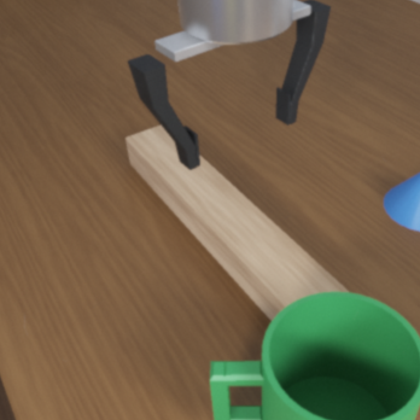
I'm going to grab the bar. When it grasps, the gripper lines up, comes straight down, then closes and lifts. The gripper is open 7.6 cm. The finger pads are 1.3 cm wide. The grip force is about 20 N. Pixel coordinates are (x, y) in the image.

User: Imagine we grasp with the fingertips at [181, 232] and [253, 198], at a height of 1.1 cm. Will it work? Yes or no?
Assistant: Yes
